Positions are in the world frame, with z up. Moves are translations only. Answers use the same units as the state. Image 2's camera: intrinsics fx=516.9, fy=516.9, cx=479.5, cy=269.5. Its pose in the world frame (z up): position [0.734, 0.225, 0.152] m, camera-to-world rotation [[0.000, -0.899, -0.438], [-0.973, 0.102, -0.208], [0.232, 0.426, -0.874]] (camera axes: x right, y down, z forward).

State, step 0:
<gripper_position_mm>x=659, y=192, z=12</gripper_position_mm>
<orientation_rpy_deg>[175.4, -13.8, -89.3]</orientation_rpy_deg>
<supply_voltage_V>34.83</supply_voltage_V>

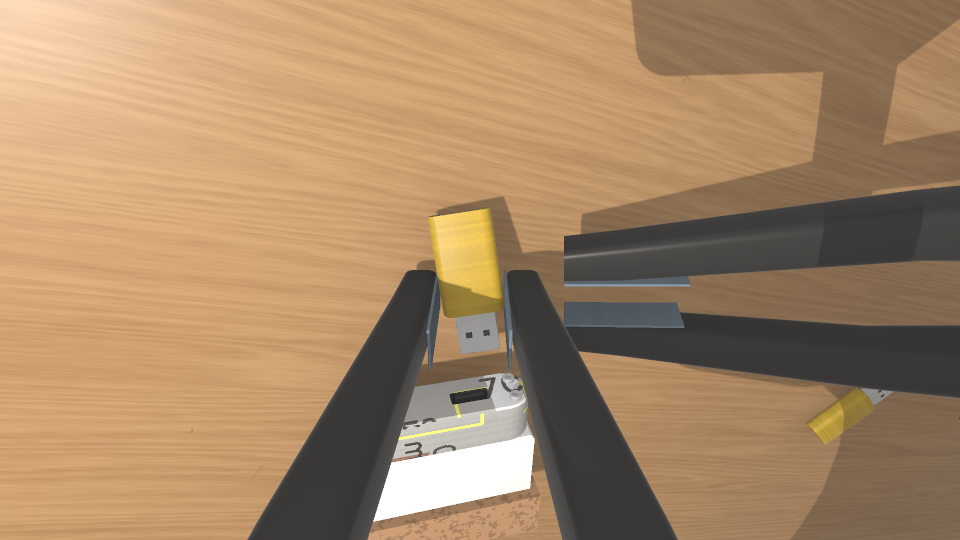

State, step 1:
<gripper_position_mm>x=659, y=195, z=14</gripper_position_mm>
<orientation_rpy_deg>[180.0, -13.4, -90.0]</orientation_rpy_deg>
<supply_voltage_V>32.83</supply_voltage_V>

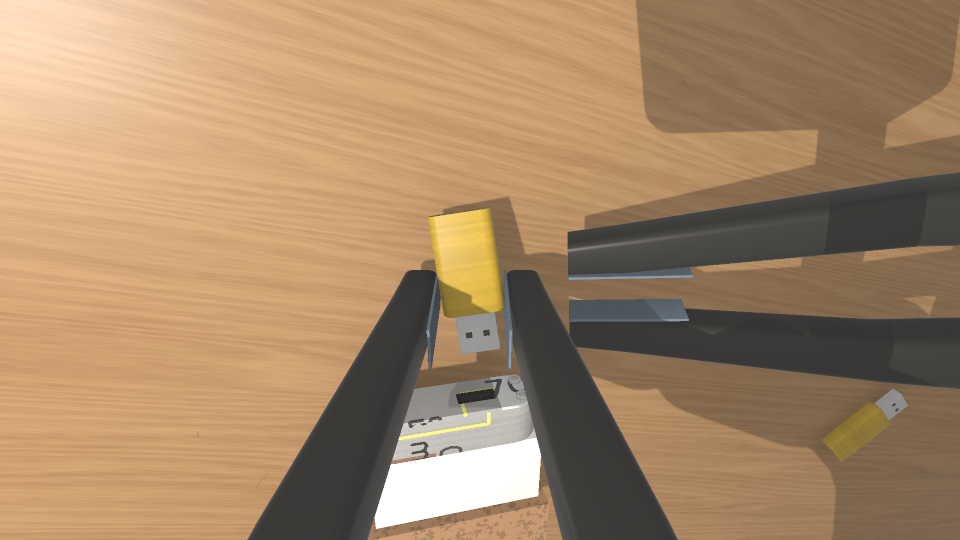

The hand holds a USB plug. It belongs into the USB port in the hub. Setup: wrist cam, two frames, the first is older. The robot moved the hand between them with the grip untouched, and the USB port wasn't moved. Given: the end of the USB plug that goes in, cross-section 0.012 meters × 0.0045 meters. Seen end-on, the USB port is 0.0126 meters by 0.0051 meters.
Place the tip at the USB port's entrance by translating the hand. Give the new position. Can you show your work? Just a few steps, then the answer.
Now at x=659, y=195, z=14
Move by x=-18, y=1, z=-1
x: 659 - 18 = 641
y: 195 + 1 = 196
z: 14 - 1 = 13
Final answer: x=641, y=196, z=13

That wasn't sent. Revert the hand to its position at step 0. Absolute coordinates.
x=659, y=192, z=12

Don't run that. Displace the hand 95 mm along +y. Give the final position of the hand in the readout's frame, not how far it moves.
x=659, y=290, z=14

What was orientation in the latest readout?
[180.0, -13.4, -90.0]
